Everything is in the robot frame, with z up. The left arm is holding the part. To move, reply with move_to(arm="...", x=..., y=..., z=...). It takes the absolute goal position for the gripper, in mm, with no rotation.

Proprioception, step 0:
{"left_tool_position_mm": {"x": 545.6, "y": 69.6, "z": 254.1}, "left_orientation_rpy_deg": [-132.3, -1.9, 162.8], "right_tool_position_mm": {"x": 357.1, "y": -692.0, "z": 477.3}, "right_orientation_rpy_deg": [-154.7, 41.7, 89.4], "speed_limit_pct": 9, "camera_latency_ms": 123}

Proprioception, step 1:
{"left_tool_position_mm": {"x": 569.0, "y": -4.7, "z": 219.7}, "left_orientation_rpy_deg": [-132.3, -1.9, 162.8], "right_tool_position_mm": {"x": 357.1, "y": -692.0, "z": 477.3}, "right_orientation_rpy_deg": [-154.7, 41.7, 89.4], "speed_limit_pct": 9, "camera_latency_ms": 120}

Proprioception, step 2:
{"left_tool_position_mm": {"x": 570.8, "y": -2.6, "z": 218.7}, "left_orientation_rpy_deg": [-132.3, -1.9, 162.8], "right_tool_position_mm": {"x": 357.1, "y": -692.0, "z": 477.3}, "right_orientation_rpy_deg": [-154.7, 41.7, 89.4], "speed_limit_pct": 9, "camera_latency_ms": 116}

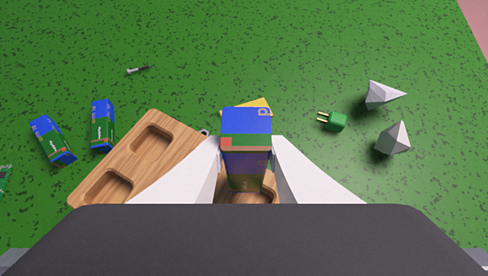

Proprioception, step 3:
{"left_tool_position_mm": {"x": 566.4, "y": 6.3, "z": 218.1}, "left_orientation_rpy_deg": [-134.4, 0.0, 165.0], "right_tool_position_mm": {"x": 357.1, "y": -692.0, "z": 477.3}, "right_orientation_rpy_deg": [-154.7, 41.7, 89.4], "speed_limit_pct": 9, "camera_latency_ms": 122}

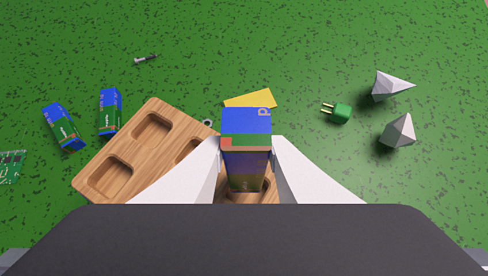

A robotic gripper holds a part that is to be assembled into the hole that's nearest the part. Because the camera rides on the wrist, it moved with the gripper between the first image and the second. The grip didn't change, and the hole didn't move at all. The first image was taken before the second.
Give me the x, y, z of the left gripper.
{"x": 566.4, "y": 6.3, "z": 218.1}
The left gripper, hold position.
move_to(arm="left", x=566.4, y=6.3, z=218.1)
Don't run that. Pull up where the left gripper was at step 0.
{"x": 545.6, "y": 69.6, "z": 254.1}
